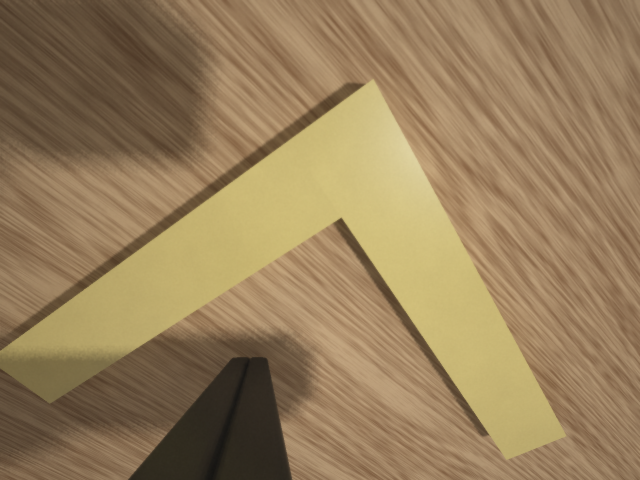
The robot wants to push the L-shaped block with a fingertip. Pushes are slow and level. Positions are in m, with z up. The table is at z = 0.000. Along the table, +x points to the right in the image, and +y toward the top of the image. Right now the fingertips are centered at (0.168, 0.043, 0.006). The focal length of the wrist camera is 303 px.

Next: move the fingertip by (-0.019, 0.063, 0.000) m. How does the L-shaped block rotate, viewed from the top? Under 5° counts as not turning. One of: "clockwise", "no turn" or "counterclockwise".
clockwise

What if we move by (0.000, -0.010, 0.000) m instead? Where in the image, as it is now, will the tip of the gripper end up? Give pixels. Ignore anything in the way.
(253, 388)

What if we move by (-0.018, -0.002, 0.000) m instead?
(199, 370)

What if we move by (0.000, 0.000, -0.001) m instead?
(251, 364)
